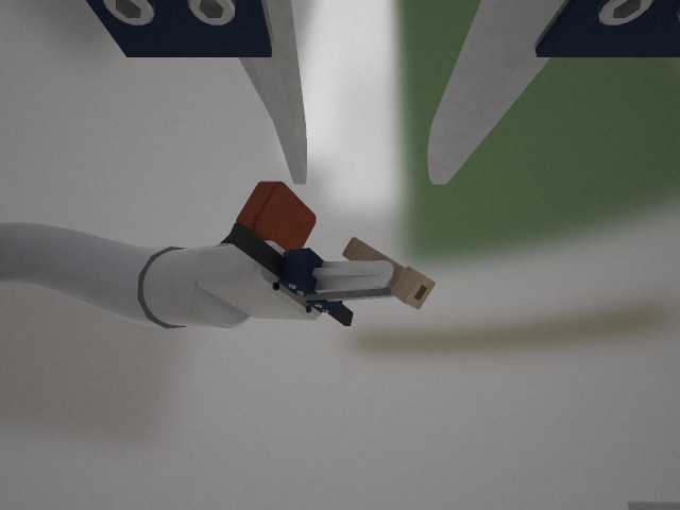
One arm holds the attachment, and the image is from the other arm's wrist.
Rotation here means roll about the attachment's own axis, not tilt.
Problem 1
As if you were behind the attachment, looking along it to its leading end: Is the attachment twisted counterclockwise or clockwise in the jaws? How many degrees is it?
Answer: Clockwise, 11°
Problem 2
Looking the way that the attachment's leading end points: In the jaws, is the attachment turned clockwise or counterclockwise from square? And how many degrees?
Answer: Clockwise, 11°
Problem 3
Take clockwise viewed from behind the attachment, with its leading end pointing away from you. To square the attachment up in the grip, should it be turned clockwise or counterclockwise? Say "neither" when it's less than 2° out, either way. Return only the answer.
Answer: Counterclockwise
